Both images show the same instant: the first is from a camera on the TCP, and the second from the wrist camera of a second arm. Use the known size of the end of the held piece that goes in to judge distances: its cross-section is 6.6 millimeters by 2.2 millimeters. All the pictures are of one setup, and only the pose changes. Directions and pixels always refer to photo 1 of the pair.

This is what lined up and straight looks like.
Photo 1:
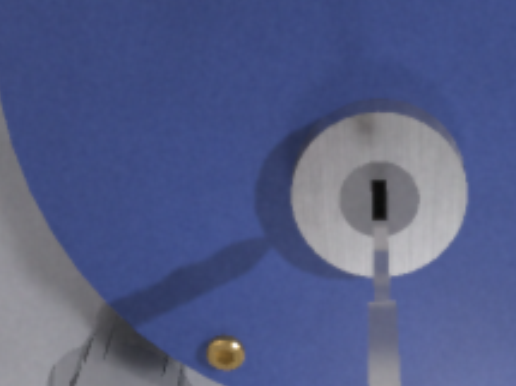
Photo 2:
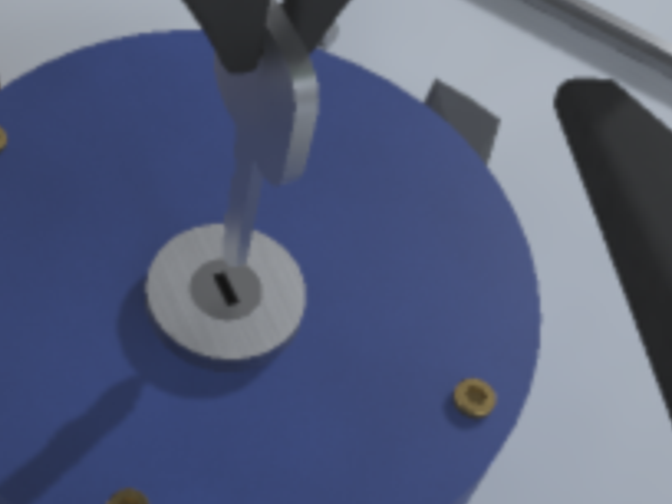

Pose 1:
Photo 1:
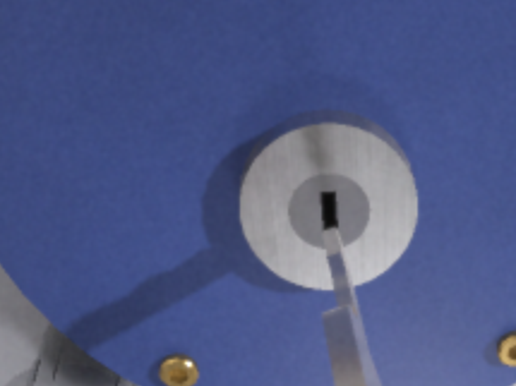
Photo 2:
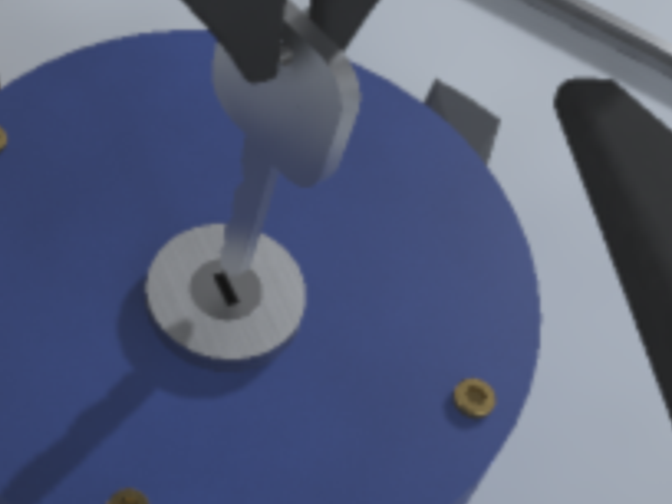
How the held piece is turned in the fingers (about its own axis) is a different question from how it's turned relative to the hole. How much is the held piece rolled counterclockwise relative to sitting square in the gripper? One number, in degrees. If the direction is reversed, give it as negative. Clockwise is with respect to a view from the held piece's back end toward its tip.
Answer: +15
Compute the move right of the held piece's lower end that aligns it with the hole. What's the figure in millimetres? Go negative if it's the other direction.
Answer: 0.0
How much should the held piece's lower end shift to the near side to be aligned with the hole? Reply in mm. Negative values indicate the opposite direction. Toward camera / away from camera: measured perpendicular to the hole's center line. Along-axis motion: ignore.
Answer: 0.0
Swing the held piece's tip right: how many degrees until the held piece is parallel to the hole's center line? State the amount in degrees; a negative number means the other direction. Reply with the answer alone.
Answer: +4
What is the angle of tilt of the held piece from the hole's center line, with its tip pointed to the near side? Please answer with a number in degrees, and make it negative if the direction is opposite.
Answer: 0
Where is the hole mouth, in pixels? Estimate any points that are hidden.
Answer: [329, 212]

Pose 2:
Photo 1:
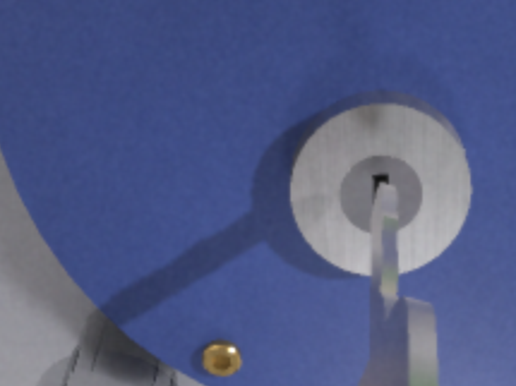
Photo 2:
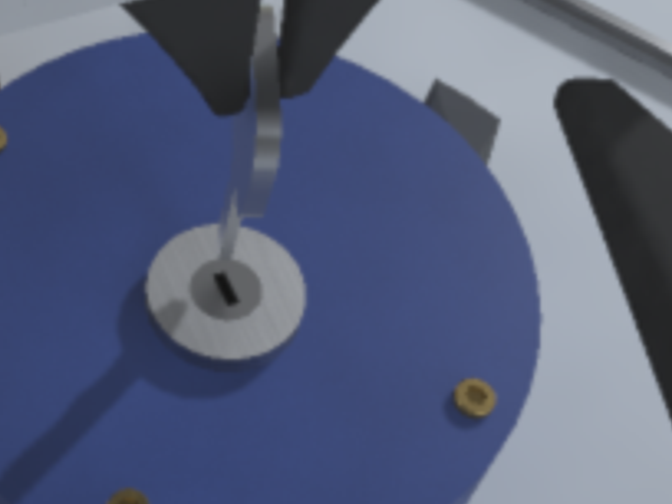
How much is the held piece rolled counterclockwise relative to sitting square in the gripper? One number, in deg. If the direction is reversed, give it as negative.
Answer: -19
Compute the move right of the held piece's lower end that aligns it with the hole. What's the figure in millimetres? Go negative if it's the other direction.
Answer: -0.7
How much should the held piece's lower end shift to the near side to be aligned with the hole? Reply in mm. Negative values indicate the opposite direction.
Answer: -4.0
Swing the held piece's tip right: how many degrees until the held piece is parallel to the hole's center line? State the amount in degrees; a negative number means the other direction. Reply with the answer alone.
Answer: -4
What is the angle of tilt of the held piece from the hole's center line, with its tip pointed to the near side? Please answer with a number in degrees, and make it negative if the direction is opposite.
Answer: +8
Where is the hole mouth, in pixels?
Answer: [381, 195]

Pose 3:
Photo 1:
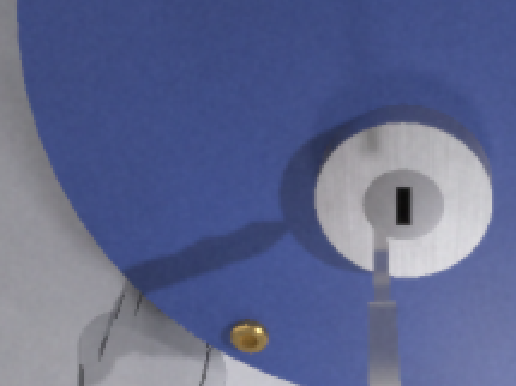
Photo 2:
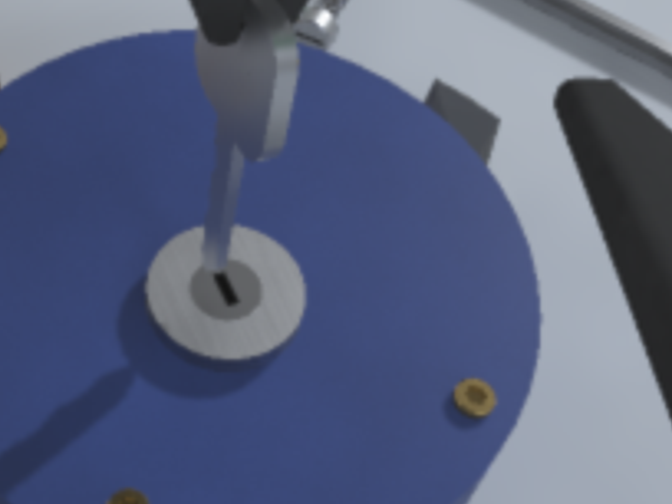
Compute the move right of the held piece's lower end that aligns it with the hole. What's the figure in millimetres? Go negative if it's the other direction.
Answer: +3.2
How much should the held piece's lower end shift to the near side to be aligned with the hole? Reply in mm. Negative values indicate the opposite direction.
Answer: -0.6
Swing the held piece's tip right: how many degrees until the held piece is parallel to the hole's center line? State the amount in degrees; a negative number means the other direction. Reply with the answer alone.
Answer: +3
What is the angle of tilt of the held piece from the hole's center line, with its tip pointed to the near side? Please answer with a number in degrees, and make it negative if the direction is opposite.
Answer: -7
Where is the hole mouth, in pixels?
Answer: [403, 205]
